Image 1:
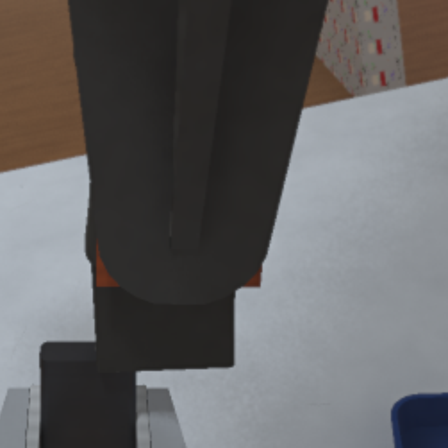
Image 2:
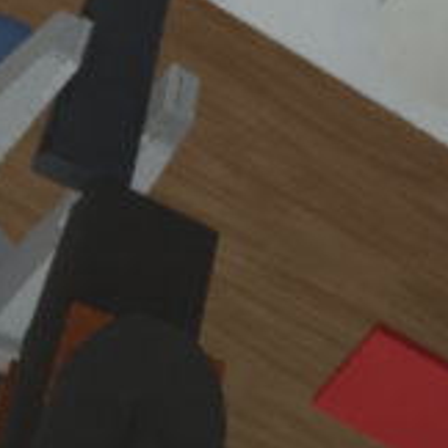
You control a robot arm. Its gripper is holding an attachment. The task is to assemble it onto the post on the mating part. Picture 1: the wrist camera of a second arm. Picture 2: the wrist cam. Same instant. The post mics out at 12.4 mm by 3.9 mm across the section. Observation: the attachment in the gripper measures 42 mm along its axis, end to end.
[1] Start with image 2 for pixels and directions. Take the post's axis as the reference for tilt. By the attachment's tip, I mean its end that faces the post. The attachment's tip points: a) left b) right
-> b
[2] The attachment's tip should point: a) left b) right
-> a
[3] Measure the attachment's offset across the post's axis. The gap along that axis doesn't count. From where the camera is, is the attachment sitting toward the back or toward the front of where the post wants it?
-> back
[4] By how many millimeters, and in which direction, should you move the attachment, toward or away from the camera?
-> 4.0 mm toward the camera
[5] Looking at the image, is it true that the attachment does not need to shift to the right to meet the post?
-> Yes
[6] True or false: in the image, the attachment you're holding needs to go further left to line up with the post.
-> True
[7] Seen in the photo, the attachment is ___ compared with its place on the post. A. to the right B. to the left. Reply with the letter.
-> A
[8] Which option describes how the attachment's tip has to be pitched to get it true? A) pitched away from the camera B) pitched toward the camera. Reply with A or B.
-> A
